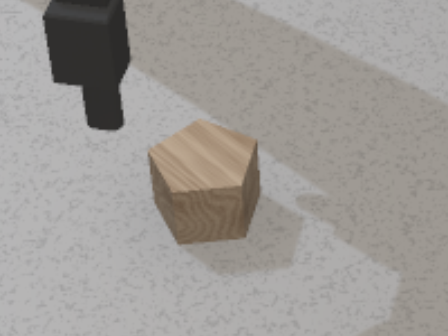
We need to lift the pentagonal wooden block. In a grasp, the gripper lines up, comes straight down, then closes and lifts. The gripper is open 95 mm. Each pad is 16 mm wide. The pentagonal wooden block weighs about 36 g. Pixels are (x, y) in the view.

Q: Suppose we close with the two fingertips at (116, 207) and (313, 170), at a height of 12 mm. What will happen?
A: It's held firmly, and lifts cleanly.
